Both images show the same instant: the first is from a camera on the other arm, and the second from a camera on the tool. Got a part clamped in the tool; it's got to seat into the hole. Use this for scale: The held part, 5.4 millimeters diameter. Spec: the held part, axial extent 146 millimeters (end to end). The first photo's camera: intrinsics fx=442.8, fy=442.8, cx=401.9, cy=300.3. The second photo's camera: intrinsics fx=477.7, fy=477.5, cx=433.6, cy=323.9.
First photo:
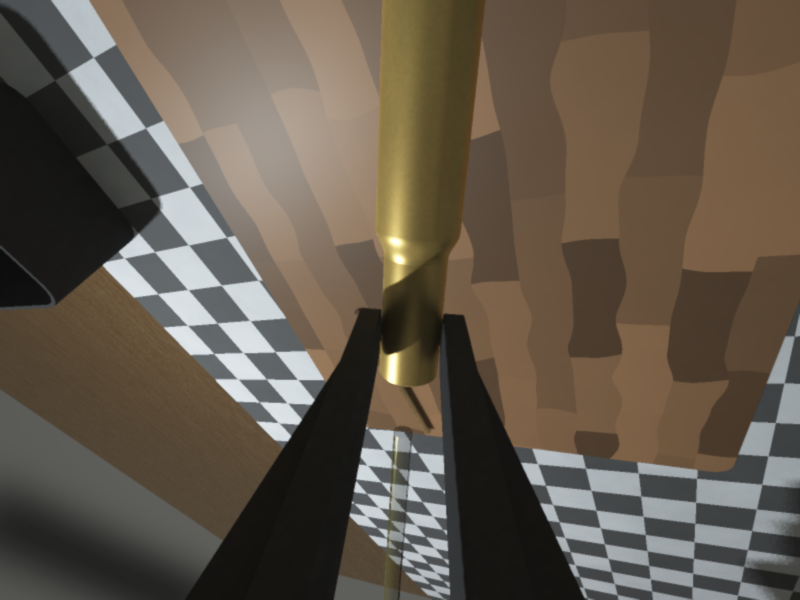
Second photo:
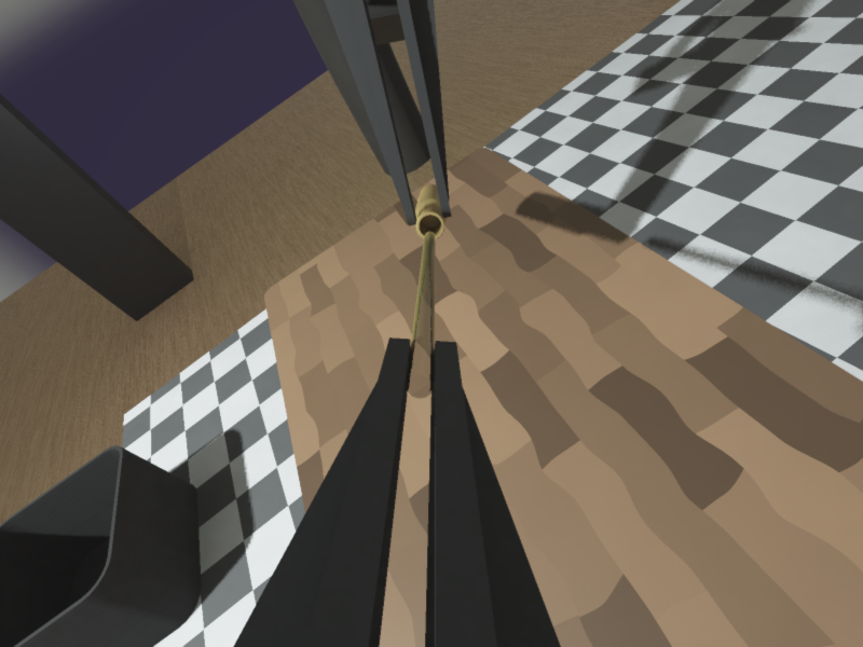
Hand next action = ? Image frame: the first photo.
It's lined up and straight, so guide it straight in.
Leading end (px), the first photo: (403, 431)
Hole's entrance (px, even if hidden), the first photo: (408, 371)
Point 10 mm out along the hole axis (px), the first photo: (406, 403)
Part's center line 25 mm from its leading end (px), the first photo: (398, 499)
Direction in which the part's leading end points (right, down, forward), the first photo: [0.06, -0.92, -0.38]
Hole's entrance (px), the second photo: (430, 226)
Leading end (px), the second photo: (429, 237)
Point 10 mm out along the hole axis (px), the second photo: (430, 230)
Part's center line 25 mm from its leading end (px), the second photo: (429, 248)
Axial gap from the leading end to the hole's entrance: 20 mm
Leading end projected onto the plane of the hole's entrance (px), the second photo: (430, 229)
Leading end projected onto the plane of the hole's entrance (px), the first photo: (407, 368)
